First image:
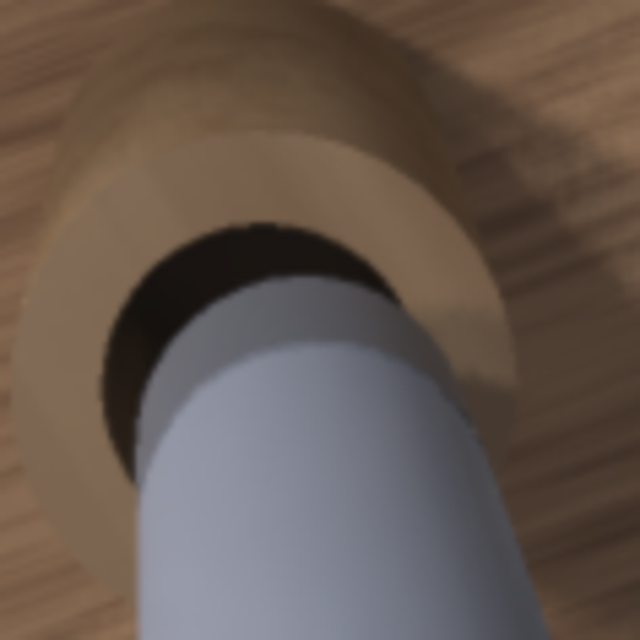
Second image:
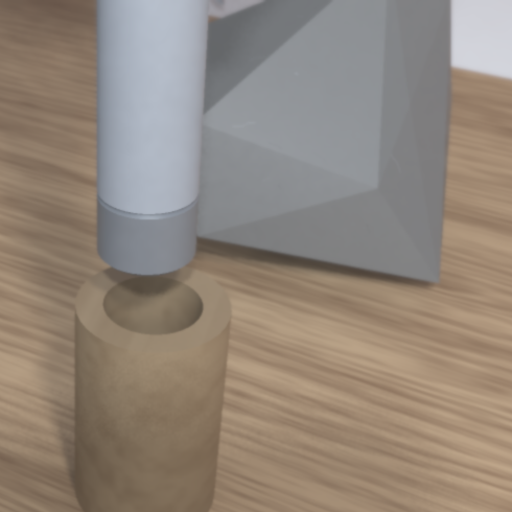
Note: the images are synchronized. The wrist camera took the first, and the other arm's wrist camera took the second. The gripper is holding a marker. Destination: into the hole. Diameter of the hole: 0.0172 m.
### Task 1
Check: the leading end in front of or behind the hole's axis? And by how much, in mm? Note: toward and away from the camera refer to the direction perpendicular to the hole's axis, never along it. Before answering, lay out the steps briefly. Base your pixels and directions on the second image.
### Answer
The second image: leading end at [145, 252], hole at [153, 304]
The first image: leading end at [303, 439], hole at [263, 386]
Let g be the gap along the axis, d the offset away from the second image's camera, and s the offset to the right in the second image
s ≈ -1.6 mm
In the second image it looks 8.6 mm out along the axis: 0.81 g + 0.59 d = 8.6
In the first image it looks 1.8 mm across the axis (right is positive): 0.67 d - 0.74 s = 1.8
Solving: g = 9.9 mm, d = 0.9 mm
=> 0.9 mm behind

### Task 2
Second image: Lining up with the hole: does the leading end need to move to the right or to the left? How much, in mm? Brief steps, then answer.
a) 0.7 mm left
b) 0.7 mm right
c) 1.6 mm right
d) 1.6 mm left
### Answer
Leading end at [145, 252], hole at [153, 304]
Gap along the axis ≈ 9.9 mm
Pushed straight in, it lands at [143, 300]
Its miss has a component of 9.3 px to the left
Scale that way ≈ 5.83 px/mm
Offset = 9.3 / 5.83 = 1.6 mm
=> c

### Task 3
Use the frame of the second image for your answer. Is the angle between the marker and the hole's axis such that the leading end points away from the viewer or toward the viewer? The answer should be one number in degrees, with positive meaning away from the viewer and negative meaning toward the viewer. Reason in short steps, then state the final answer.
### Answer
If it were straight, the marker would be seen about 57° from end-on
It's seen about 58° from end-on
Its rear end leans 58 - 57 = 1° away from the viewer, so its leading end points toward the viewer
=> -1
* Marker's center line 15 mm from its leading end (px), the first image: [323, 552]
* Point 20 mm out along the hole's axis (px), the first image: [271, 520]
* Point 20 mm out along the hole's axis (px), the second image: [157, 204]
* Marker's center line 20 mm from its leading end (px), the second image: [148, 146]
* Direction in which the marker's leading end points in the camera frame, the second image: [0.03, 0.83, 0.55]
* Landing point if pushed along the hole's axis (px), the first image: [297, 377]
